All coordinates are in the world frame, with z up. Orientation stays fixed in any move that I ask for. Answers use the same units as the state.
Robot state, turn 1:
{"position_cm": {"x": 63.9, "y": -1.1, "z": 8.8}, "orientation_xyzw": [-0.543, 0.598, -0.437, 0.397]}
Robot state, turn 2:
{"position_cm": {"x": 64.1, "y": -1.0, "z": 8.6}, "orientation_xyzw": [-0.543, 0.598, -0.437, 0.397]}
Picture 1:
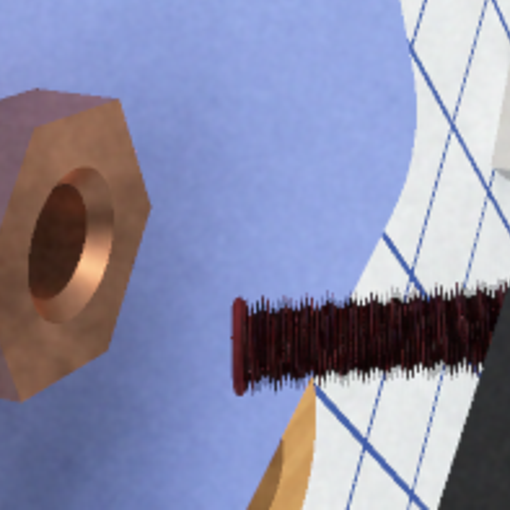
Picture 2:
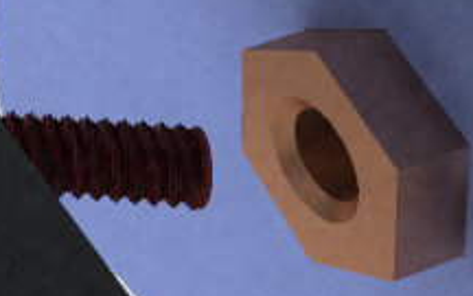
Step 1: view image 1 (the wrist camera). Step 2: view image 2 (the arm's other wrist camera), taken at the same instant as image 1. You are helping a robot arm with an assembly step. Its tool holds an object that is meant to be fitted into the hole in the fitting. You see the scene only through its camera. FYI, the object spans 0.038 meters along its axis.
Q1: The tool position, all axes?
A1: {"x": 64.1, "y": -1.0, "z": 8.6}
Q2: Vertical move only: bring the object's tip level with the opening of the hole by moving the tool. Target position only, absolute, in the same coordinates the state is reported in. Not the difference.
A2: {"x": 64.1, "y": -1.0, "z": 7.7}
